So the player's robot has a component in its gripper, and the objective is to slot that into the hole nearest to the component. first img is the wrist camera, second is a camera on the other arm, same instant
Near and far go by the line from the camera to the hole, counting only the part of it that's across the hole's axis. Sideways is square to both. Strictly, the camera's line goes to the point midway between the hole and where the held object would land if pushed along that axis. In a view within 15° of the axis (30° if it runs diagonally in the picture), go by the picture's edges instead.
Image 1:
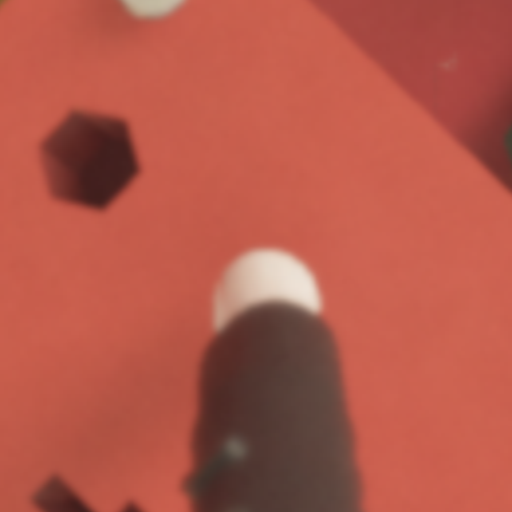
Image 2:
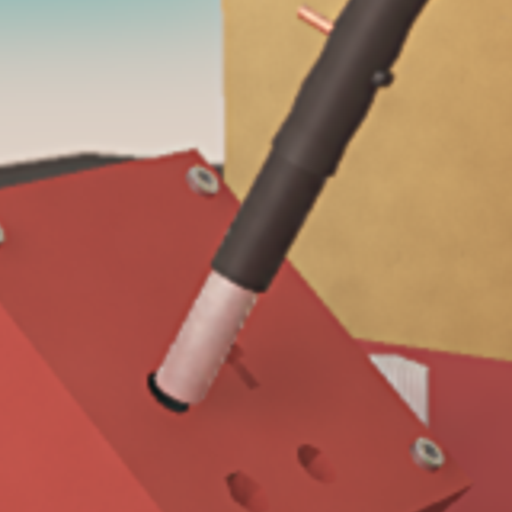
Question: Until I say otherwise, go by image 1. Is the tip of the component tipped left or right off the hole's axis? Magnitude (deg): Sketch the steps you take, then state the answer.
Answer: Tip at [265, 299]
30 mm back along its center line: [273, 451]
If it were straight, that would be at [198, 255]
The difference has a component of 70.8 px right
At about 21.37 px/mm, that's 70.8 / 21.37 = 3.3 mm
Its rear end leans asin(3.3 / 30) = 6° that way, so its tip points left
Answer: 6° left
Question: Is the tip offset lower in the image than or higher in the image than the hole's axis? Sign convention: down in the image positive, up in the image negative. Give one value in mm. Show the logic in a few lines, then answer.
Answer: Tip at [265, 299], hole at [265, 333]
Gap along the axis ≈ 2.0 mm
Pushed straight in, it lands at [269, 302]
Its miss has a component of 30.7 px up in the image
Scale that way ≈ 17.55 px/mm
Offset = 30.7 / 17.55 = 1.7 mm
Answer: -1.7
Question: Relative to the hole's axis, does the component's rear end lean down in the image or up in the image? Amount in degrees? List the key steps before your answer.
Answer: Tip at [265, 299]
30 mm back along its center line: [273, 451]
If it were straight, that would be at [198, 255]
The difference has a component of 195.1 px down in the image
At about 21.5 px/mm, that's 195.1 / 21.5 = 9.1 mm
Its rear end leans asin(9.1 / 30) = 18° that way, so its tip points up in the image
Answer: 18° down
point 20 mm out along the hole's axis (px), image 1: [224, 310]
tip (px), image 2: [177, 390]
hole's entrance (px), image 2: [168, 392]
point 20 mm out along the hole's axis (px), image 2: [277, 275]
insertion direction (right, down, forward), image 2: [-0.55, 0.64, 0.54]
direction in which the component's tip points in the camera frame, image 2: [-0.43, 0.85, 0.32]
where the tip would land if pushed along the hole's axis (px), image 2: [167, 402]
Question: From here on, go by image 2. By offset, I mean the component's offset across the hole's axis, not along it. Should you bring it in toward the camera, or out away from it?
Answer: Out away from it
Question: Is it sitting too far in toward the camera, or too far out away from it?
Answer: Too far in toward the camera
